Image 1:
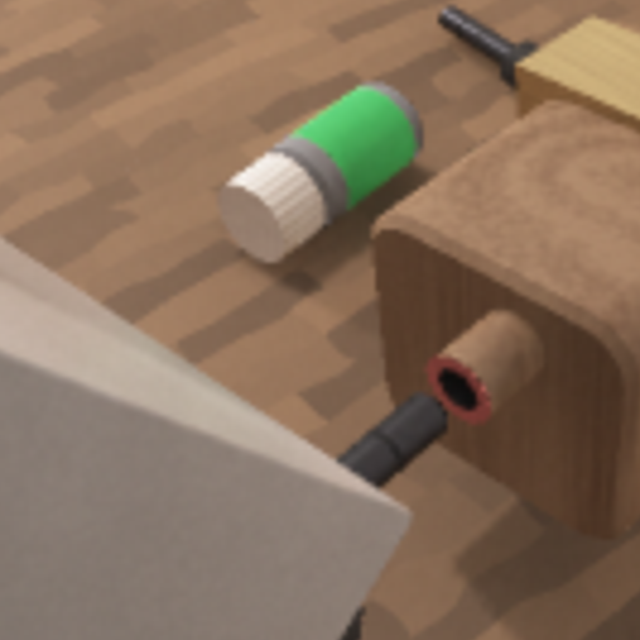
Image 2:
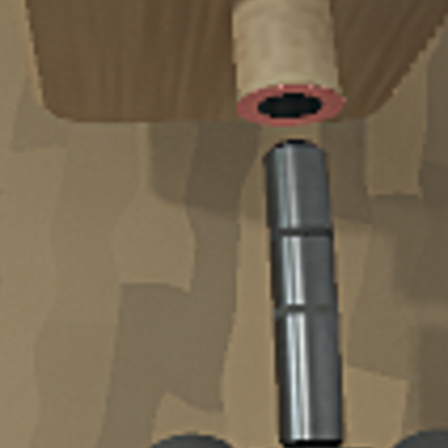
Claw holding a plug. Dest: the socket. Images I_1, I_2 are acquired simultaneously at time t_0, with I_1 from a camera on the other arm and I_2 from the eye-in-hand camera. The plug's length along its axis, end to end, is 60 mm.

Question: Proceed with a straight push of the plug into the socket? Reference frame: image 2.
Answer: Yes. It's lined up and straight, so push it straight in.
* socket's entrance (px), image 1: (458, 389)
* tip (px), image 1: (434, 409)
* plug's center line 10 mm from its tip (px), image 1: (380, 455)
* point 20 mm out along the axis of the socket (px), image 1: (349, 481)
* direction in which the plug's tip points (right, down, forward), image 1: [0.66, -0.60, 0.45]
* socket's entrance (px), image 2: (290, 106)
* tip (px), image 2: (294, 147)
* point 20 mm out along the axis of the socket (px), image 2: (304, 299)
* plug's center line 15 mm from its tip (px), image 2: (304, 294)
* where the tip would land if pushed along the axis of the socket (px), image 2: (290, 105)
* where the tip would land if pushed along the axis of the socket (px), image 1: (458, 388)
